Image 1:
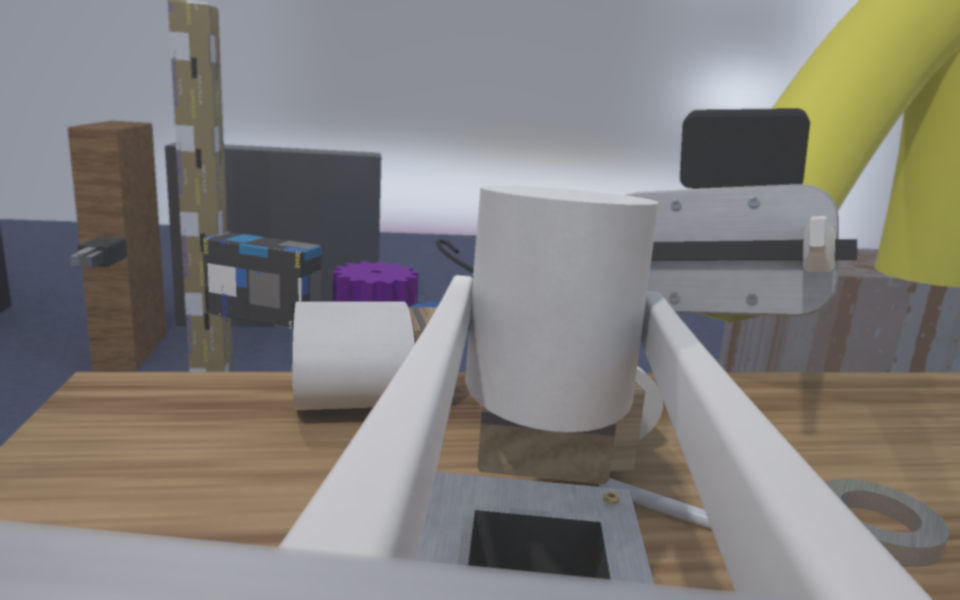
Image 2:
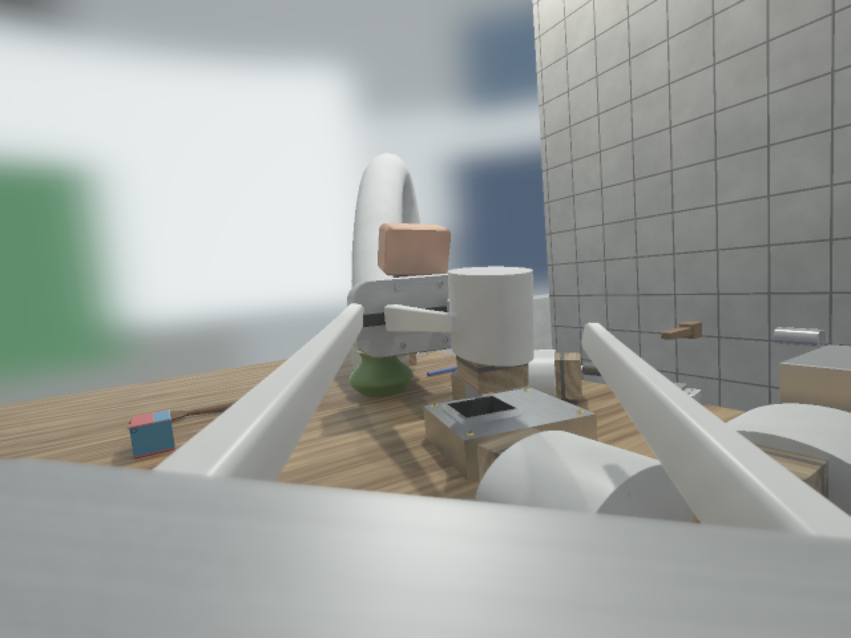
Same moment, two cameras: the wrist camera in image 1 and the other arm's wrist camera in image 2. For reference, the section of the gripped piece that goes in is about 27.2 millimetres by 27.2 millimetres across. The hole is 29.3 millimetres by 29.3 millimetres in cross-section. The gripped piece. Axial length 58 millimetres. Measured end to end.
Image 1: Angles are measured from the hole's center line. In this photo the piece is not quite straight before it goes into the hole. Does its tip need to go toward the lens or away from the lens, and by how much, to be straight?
Away from the lens, 5°

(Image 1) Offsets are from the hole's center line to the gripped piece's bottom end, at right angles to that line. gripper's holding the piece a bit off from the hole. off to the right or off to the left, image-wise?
to the left

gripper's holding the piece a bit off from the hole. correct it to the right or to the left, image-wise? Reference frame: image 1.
to the right

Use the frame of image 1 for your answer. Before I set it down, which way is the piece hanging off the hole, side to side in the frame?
Left

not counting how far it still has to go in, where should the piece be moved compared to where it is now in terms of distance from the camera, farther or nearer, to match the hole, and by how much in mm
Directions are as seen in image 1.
nearer, 15.0 mm
